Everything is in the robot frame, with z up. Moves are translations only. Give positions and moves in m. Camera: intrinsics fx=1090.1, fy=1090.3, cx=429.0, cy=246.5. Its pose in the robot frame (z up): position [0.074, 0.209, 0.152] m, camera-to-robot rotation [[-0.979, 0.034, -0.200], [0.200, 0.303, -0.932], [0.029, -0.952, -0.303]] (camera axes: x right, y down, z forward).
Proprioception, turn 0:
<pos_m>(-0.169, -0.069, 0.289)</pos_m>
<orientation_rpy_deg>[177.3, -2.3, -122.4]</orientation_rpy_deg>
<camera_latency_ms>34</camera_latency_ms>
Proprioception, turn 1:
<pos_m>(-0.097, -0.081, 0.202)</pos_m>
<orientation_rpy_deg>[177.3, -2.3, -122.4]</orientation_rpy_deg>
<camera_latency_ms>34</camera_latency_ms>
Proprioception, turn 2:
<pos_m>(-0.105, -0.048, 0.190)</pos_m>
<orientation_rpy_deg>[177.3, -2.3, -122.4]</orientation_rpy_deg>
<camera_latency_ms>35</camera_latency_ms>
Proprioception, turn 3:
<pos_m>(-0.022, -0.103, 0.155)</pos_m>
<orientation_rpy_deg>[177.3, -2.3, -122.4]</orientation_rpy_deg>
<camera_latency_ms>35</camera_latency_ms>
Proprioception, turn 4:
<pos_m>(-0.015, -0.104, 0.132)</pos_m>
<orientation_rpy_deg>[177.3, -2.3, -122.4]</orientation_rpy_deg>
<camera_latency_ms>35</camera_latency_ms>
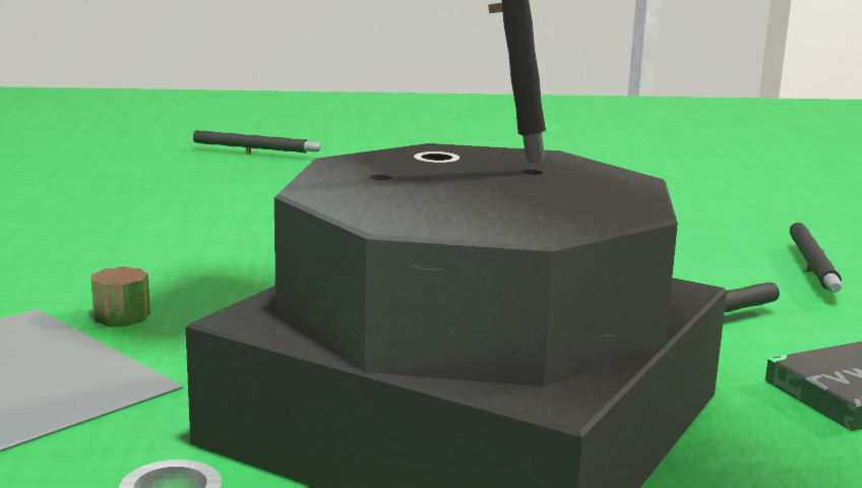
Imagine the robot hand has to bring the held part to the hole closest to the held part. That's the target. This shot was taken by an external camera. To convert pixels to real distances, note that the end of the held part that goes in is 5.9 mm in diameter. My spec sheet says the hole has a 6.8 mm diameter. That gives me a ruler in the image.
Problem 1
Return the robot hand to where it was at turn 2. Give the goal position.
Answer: (-0.105, -0.048, 0.190)
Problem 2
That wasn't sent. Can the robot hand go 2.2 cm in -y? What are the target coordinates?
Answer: (-0.015, -0.126, 0.132)
